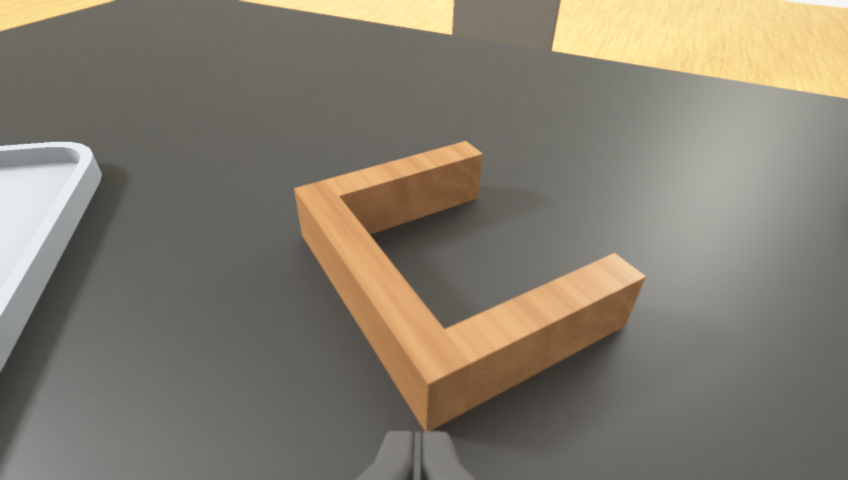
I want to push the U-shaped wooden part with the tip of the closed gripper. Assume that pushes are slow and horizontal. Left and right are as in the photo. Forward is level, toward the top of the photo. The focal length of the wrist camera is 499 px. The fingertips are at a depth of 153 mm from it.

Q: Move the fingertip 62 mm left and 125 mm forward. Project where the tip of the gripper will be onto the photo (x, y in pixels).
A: (295, 216)

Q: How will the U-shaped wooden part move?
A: It slides along with almost no turn.
